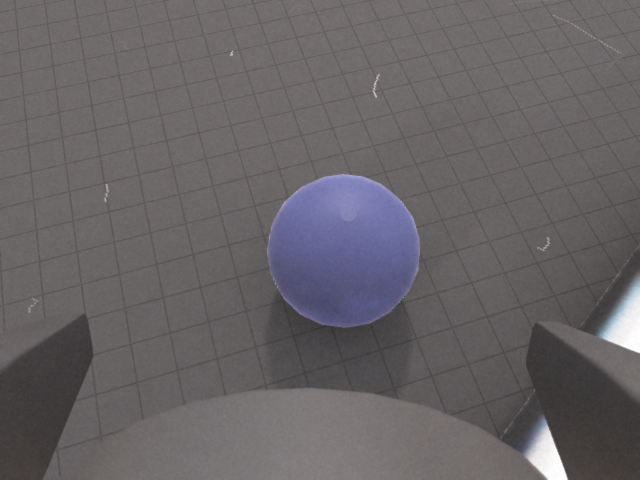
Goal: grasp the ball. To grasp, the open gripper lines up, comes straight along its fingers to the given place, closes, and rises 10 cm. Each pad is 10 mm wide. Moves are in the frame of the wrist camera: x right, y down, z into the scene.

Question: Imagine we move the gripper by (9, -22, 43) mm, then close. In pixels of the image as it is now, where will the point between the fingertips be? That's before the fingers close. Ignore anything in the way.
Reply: (345, 236)

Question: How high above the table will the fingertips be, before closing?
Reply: 29 mm

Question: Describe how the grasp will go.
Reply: It's held firmly, and lifts cleanly.

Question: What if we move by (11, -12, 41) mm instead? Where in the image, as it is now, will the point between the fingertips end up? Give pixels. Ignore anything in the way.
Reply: (352, 268)

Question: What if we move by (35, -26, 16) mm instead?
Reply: (459, 217)

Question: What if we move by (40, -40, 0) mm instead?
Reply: (505, 145)

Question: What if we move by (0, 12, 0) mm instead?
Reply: (312, 396)

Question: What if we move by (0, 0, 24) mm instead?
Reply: (312, 320)

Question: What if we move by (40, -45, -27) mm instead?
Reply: (560, 86)

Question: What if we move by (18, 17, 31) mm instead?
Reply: (381, 379)
